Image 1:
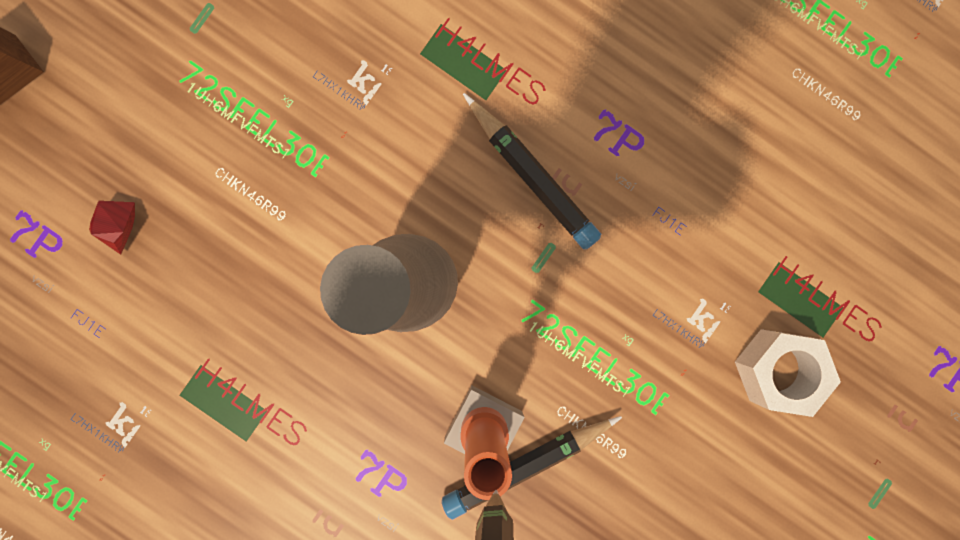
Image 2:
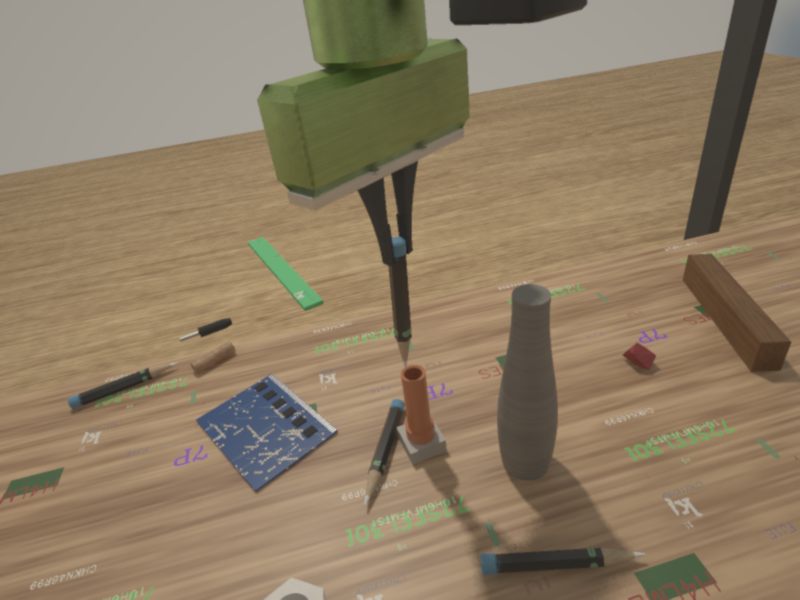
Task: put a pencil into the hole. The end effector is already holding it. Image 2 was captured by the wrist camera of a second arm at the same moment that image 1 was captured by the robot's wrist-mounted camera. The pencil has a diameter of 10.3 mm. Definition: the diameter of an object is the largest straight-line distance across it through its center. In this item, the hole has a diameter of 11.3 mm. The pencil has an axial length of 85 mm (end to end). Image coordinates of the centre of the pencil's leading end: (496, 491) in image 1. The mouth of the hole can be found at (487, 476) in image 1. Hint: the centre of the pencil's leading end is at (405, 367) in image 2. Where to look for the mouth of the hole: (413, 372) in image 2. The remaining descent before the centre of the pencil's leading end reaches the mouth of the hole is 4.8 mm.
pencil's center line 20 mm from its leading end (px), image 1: (495, 518)
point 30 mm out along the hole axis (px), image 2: (408, 334)
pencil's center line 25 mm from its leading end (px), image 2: (402, 333)
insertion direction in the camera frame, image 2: [0.11, 0.83, 0.54]
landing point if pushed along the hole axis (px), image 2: (406, 373)
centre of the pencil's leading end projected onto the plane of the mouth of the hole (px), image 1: (495, 486)
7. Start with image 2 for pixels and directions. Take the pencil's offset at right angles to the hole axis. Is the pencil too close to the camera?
No.
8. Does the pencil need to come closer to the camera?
Yes.
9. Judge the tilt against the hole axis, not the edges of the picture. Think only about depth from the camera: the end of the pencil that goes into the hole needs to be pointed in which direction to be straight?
Away from the camera
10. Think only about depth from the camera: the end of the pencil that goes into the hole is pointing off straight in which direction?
Toward the camera
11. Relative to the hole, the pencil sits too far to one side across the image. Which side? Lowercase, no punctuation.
left
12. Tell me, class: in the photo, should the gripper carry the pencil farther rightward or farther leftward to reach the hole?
It should carry it farther rightward.
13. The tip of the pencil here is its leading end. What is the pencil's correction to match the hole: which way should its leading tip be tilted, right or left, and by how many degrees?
Right, 3 degrees
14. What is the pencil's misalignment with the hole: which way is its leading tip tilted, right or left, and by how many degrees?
Left, 3 degrees
